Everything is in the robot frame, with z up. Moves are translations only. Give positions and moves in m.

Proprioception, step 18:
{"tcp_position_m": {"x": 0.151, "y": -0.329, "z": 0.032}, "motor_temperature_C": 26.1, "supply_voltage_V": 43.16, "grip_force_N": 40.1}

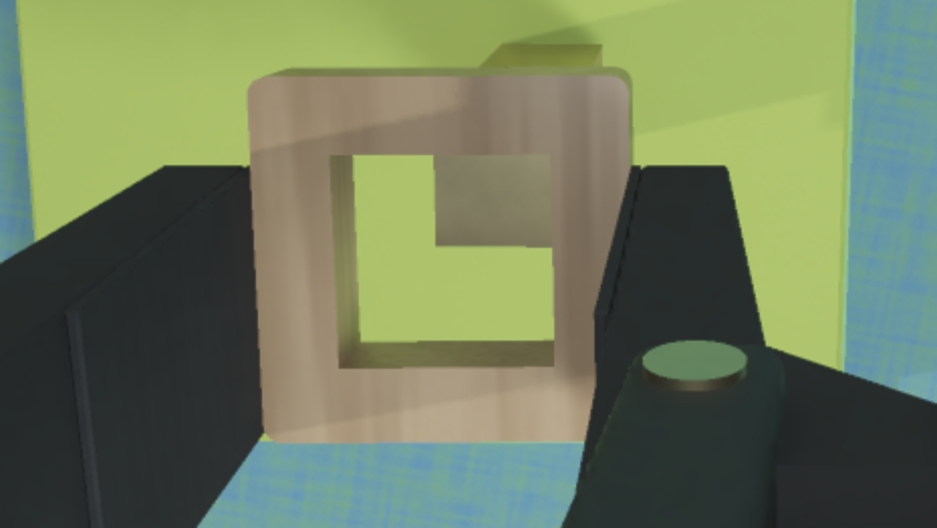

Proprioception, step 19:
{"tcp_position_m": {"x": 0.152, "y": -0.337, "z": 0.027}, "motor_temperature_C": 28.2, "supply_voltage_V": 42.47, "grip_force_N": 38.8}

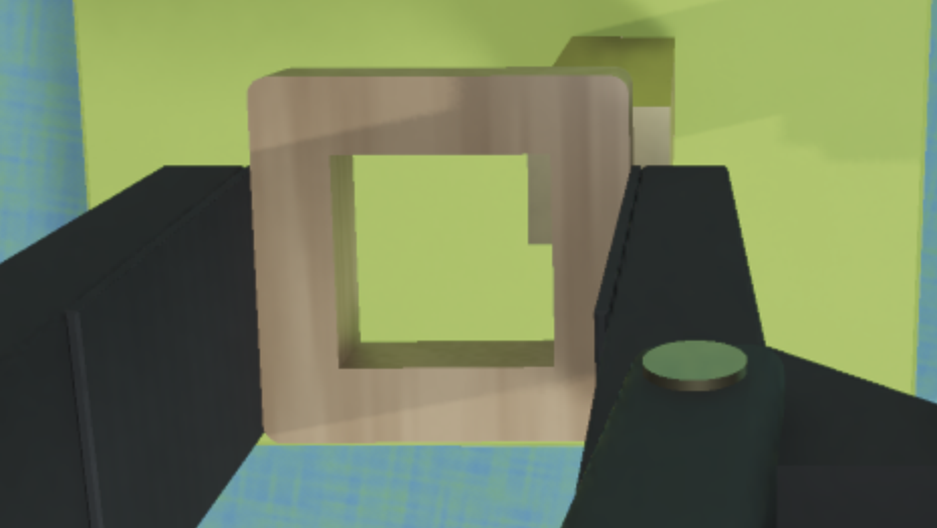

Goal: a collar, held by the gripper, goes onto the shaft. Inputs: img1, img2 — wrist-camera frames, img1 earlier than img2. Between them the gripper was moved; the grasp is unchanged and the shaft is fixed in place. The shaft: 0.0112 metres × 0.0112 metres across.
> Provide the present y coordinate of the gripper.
-0.337 m

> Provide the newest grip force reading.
38.8 N
